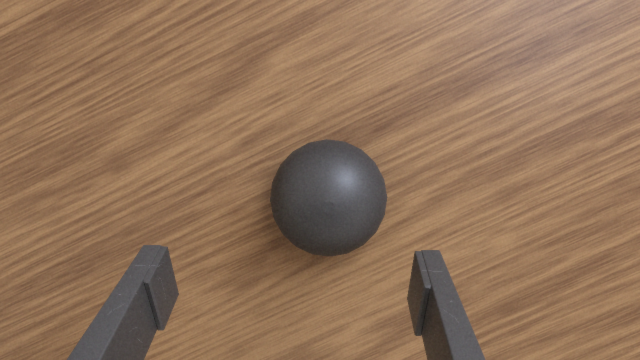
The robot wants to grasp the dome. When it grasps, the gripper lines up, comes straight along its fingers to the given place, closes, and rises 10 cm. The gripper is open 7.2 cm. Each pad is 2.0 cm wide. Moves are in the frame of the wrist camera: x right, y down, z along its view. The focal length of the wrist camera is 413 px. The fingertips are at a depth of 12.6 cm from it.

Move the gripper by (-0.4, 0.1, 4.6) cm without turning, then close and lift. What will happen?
It slips out as the fingers close.

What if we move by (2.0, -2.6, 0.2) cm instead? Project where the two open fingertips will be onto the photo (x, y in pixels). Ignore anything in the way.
(240, 184) and (473, 188)

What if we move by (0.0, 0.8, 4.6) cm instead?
(212, 265) and (386, 268)

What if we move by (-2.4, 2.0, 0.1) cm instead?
(97, 333) and (330, 338)

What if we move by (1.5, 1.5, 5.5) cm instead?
(253, 276) and (417, 279)
